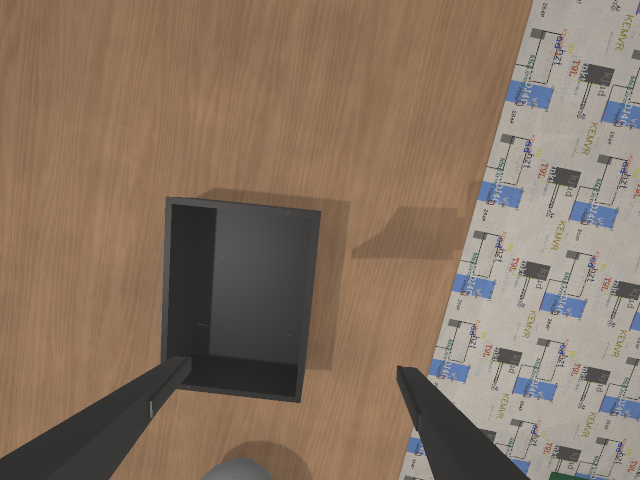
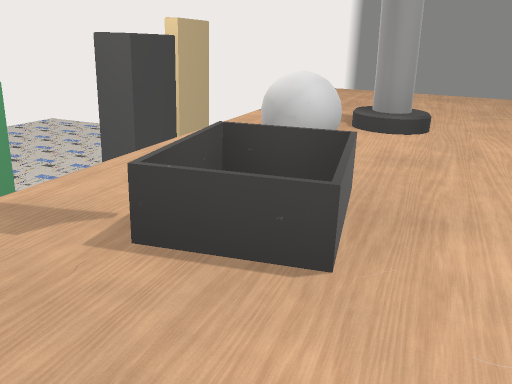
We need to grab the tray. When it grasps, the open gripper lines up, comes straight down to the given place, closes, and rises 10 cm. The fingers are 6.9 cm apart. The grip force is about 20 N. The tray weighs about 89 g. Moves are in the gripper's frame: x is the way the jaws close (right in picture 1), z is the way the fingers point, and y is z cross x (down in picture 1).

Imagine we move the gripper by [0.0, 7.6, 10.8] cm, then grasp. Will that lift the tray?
No.

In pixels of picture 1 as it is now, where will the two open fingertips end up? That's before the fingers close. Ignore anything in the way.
[263, 377] and [355, 382]

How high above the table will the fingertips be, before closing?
1.6 cm
